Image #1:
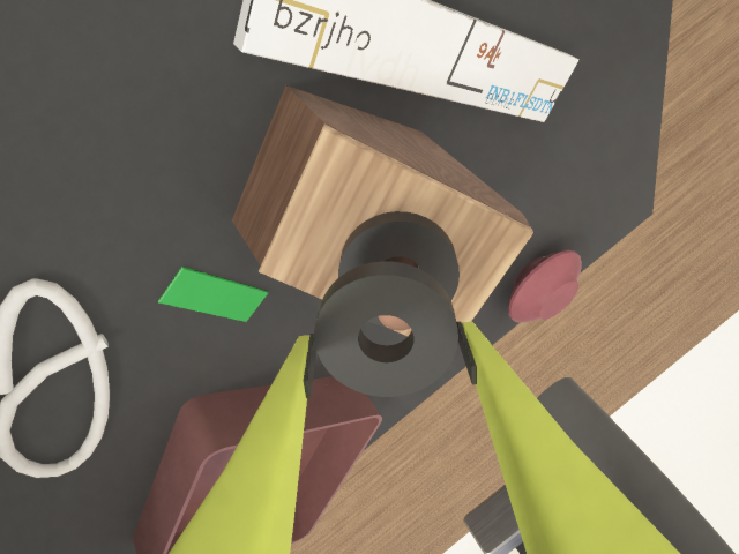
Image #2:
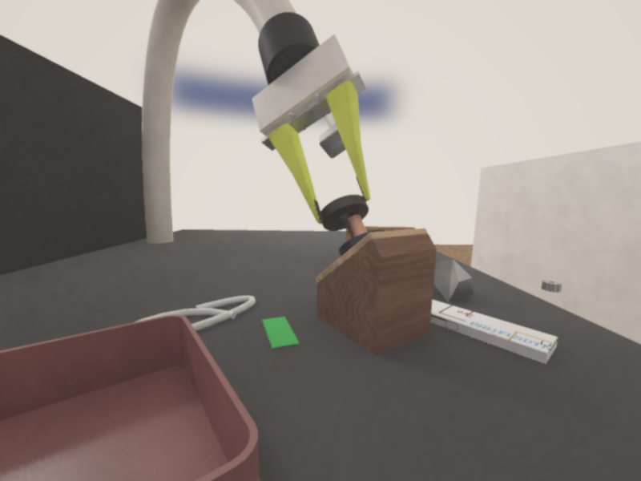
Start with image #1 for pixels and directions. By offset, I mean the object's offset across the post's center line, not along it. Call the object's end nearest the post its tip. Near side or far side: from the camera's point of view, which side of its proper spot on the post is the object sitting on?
Far side

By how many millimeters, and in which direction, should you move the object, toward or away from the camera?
2.4 mm toward the camera

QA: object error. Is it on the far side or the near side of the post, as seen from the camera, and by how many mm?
Far side, 2.4 mm

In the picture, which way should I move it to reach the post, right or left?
right

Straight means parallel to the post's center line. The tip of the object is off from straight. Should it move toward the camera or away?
toward

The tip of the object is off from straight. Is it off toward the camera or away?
away

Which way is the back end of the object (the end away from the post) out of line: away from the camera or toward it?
Toward it
